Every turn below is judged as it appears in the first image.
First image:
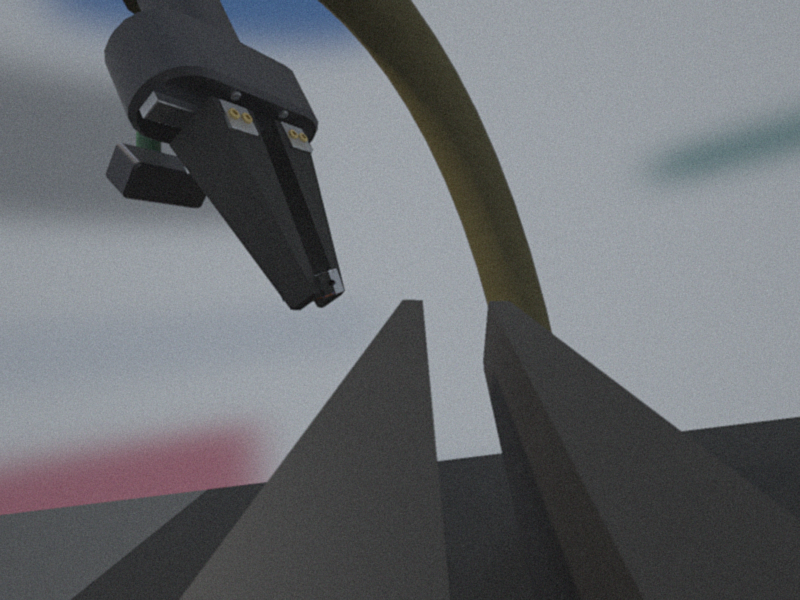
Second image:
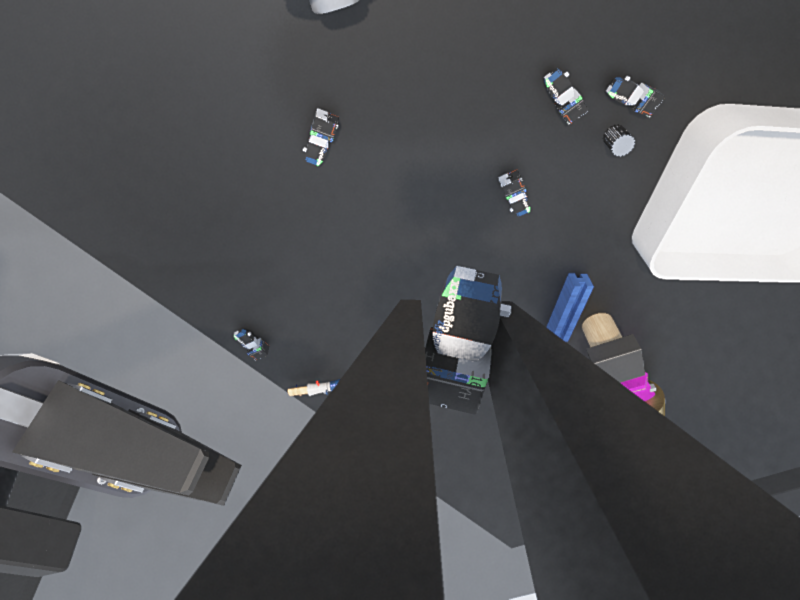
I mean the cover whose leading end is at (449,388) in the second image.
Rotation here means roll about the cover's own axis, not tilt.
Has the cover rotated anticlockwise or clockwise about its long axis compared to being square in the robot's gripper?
anticlockwise
